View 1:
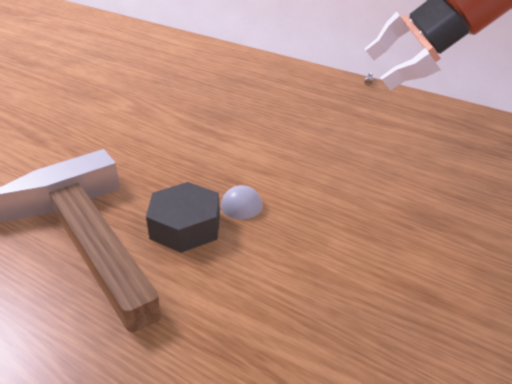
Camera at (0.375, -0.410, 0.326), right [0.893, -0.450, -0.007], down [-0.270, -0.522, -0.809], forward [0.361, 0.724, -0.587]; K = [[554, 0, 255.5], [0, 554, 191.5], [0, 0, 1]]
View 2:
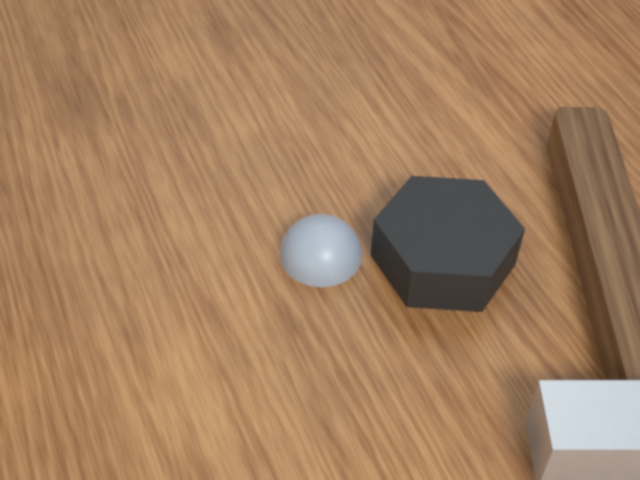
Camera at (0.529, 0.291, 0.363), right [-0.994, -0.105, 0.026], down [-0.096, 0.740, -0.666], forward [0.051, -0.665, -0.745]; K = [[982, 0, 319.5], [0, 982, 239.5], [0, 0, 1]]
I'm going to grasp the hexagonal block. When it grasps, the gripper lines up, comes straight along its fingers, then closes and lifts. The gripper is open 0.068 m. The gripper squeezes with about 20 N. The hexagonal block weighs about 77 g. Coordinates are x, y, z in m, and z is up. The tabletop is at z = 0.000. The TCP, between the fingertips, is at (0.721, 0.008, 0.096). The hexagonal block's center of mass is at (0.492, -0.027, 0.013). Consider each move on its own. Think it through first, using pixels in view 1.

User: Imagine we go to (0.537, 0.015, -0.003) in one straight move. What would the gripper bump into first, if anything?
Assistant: Path of the gripper's tip: (376, 68) to (212, 192)
Height above the table: 0.096 m to -0.003 m
After 0.163 m, a finger hits the dome at (255, 191).
Answer: The dome

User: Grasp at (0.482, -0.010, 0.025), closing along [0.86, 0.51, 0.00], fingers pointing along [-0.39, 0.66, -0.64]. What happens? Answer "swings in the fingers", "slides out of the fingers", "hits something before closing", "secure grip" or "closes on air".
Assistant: Open fingertips: (140, 218) and (188, 180)
Their height above the table: 0.025 m
Way in: clear.
The fingers overlap it by 0.011 m from their tips.
Width at the pads: 0.061 m
Once gripped, the pads press on it head-on.
Weight: about 77 g
Center of mass: (184, 215)
The pads can hold that.
Answer: secure grip

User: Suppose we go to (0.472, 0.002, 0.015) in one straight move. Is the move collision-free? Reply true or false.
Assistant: Path of the gripper's tip: (376, 68) to (152, 202)
Height above the table: 0.096 m to 0.015 m
After 0.207 m, a finger hits the hexagonal block at (208, 199).
Answer: false
